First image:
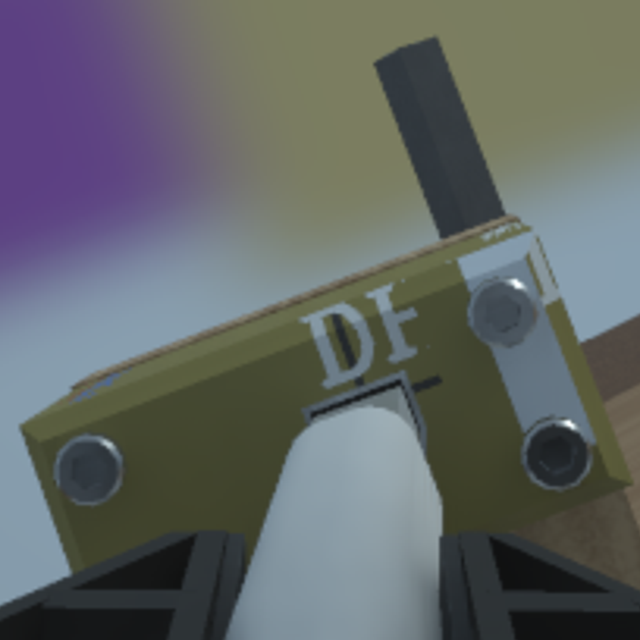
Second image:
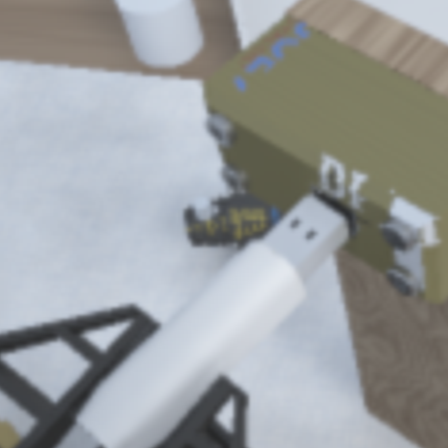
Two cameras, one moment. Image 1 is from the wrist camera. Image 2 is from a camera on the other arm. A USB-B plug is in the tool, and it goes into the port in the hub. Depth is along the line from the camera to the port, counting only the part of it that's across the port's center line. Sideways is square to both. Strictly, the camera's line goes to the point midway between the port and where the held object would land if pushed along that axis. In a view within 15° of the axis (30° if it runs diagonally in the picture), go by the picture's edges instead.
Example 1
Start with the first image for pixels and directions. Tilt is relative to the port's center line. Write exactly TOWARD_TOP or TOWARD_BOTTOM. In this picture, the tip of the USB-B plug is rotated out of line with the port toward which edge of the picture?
TOWARD_TOP

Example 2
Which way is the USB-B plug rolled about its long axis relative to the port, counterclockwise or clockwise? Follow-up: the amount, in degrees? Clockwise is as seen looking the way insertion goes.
0°

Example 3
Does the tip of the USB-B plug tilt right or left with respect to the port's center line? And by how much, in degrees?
right, 2°

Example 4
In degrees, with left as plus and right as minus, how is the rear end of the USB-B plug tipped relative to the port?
+2°
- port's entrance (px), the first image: (371, 438)
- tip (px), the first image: (372, 440)
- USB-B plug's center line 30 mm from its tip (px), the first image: (349, 582)
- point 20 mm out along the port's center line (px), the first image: (364, 489)
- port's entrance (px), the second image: (335, 213)
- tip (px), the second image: (331, 217)
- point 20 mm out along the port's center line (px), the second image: (252, 294)
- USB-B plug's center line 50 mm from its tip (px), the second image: (102, 441)
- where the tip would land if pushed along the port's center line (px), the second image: (335, 213)
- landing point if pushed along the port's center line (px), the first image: (372, 438)
